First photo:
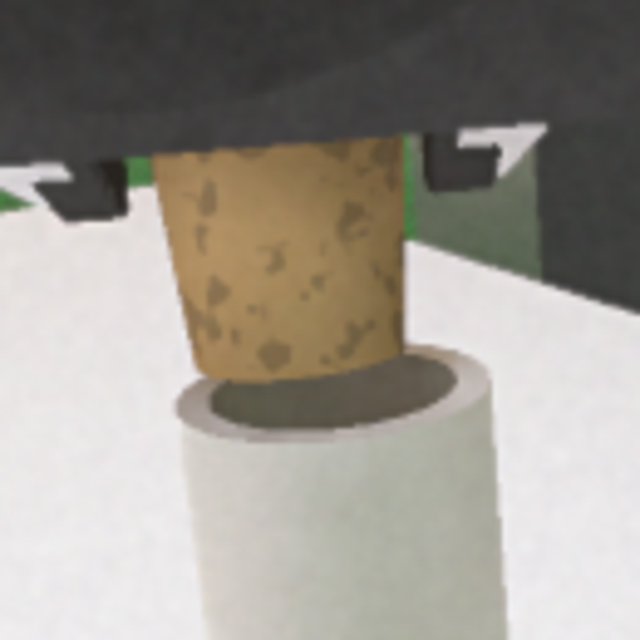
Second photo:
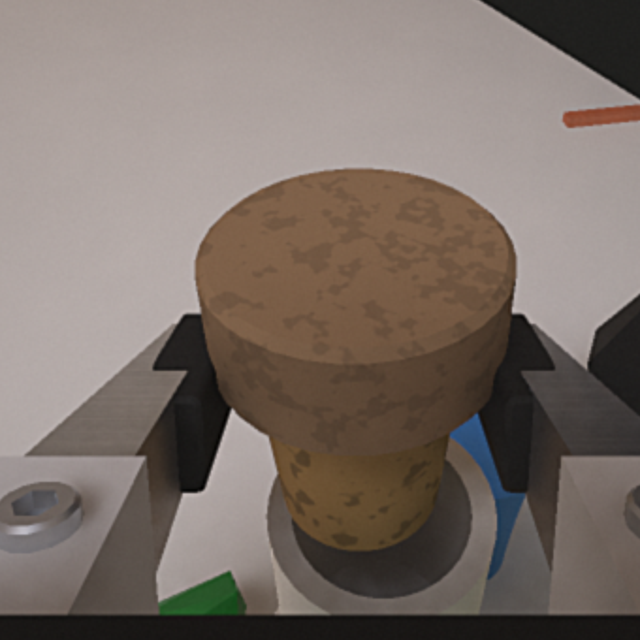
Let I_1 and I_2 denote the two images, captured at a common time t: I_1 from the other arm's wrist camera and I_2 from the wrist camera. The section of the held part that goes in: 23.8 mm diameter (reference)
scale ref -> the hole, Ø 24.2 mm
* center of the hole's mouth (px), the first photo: (332, 388)
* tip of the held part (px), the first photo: (301, 354)
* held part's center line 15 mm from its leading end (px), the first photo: (283, 201)
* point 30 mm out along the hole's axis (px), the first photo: (300, 76)
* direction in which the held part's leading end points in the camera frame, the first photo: [0.09, 0.96, 0.26]
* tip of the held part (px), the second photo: (360, 480)
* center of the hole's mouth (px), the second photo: (381, 508)
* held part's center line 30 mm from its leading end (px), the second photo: (356, 309)
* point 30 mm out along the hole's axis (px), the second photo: (386, 360)
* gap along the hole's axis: 3 mm
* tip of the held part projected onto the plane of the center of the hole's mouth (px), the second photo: (360, 492)
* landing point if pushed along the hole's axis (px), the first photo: (304, 383)
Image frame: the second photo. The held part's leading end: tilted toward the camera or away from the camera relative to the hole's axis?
toward
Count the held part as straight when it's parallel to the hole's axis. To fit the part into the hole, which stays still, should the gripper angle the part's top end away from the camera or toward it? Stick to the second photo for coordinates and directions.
Angle the top end 5 degrees toward the camera.
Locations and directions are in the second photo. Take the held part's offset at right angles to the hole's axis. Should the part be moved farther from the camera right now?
No
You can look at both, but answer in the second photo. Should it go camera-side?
Yes.
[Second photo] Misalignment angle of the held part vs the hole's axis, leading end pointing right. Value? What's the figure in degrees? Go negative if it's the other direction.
1
